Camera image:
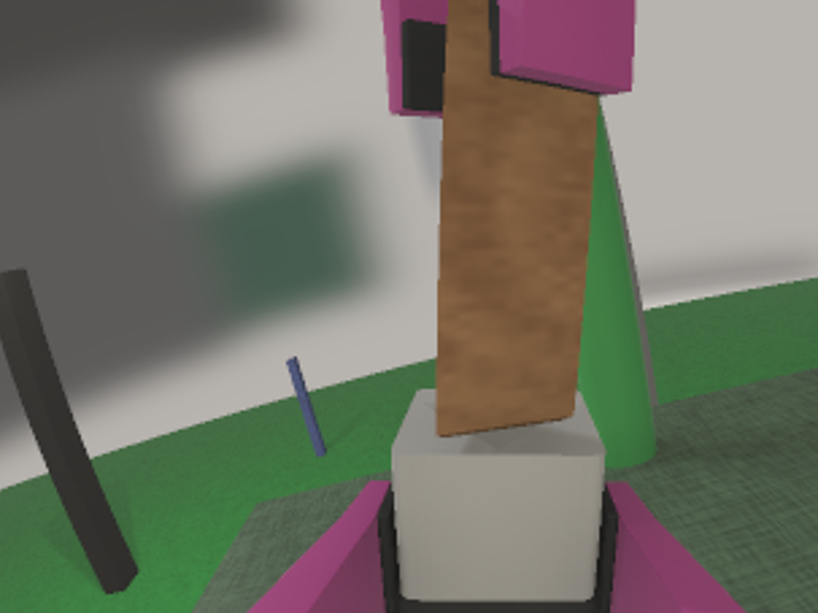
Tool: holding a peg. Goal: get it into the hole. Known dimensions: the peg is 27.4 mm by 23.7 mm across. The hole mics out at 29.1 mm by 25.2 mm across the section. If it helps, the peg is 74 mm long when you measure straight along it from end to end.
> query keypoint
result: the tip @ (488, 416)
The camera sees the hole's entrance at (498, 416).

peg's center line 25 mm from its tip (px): (494, 283)
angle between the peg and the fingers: 7°
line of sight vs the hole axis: 72°
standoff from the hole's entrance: 2.6 mm
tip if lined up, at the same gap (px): (498, 404)
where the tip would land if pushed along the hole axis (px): (488, 429)
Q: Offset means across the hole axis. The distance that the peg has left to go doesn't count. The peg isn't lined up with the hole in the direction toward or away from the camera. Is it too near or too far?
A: Too near
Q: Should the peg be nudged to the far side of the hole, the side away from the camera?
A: Yes
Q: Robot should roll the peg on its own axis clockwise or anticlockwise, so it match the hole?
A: anticlockwise
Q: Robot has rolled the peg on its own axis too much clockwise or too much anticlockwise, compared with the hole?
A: clockwise
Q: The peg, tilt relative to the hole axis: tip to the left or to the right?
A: left
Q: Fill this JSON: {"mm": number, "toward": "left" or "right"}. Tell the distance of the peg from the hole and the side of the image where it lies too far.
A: {"mm": 1.8, "toward": "left"}
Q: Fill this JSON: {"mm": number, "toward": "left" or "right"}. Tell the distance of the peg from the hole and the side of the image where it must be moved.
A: {"mm": 1.8, "toward": "right"}
